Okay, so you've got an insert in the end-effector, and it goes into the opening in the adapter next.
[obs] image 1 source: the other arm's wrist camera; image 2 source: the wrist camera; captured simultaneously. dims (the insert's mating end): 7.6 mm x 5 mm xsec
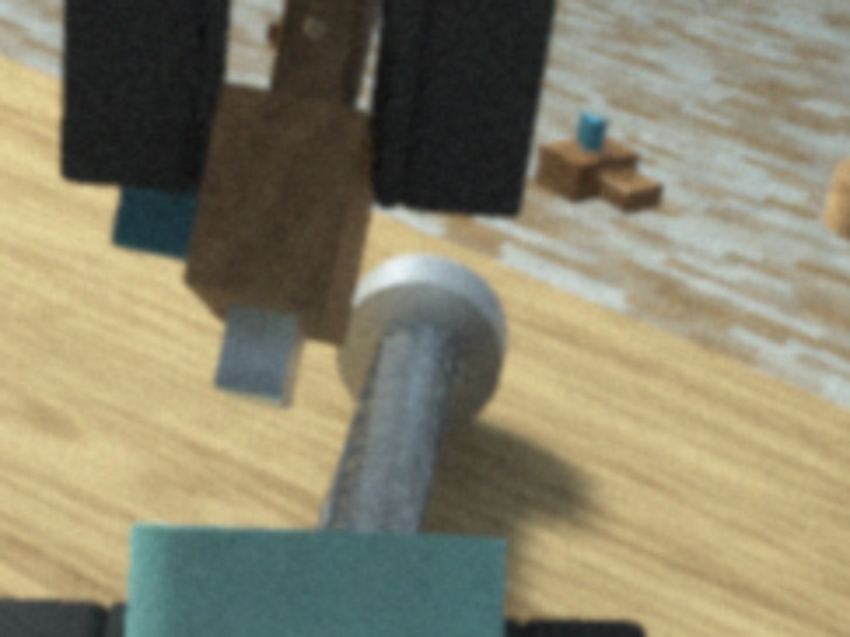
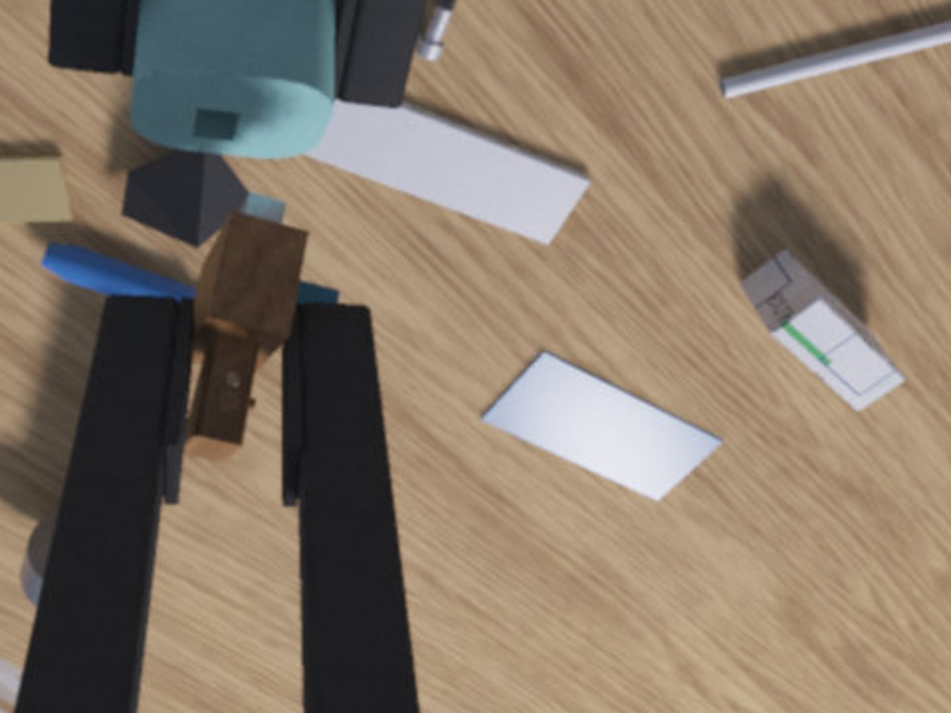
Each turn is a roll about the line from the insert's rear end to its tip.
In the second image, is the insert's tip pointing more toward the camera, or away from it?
Away
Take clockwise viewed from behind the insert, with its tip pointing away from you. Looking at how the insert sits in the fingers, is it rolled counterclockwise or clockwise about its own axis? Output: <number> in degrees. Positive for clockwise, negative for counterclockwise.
11.3
